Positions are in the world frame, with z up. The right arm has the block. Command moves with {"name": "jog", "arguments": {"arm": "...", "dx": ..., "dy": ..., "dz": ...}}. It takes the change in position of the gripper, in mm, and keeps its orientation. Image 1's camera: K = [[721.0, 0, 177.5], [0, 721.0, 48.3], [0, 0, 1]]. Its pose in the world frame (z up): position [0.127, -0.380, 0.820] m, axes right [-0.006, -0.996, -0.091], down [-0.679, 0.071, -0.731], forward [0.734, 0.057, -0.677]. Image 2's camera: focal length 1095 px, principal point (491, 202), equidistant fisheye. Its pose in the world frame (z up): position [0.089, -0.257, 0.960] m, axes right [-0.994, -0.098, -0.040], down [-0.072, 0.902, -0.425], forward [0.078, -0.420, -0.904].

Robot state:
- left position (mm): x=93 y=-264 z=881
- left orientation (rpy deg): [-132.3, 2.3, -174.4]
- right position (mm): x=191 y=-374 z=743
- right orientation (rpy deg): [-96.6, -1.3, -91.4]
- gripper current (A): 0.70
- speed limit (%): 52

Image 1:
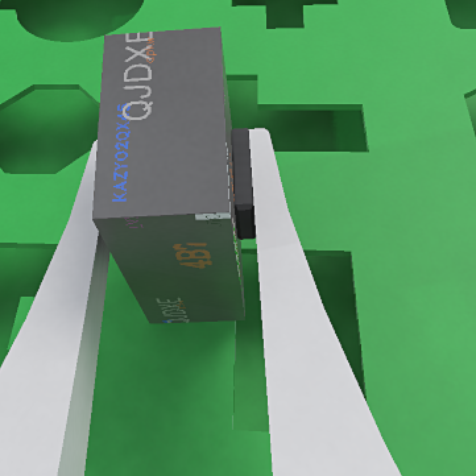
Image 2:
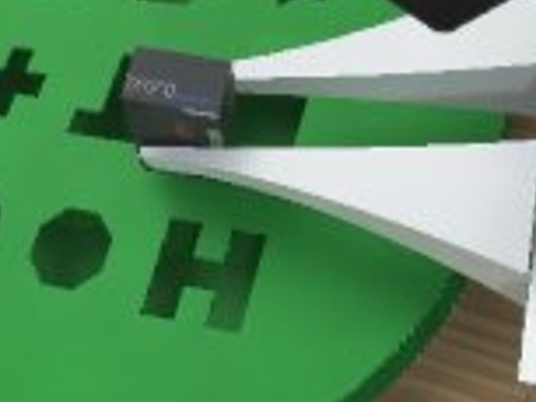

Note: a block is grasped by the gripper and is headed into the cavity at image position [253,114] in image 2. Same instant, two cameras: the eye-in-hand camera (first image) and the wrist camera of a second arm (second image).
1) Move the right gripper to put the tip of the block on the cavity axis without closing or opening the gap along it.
{"name": "jog", "arguments": {"arm": "right", "dx": -13, "dy": -14, "dz": 0}}
